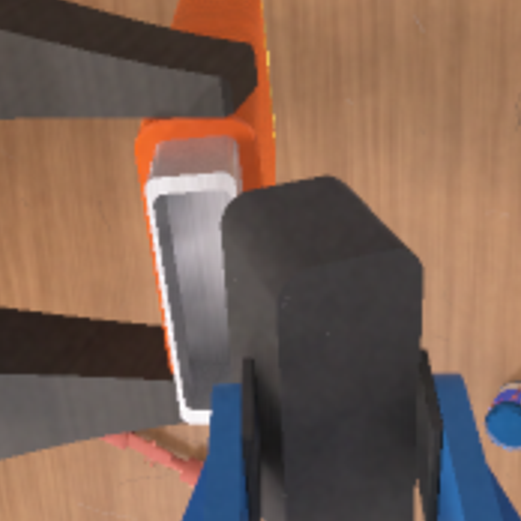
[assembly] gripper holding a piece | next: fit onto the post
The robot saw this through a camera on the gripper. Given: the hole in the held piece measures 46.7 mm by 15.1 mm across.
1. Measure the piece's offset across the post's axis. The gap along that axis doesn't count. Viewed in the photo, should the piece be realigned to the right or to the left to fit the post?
Left

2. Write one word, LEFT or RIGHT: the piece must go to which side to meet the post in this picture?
LEFT

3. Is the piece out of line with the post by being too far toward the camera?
Yes

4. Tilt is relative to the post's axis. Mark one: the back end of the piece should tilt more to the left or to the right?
left

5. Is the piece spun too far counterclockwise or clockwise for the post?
Clockwise
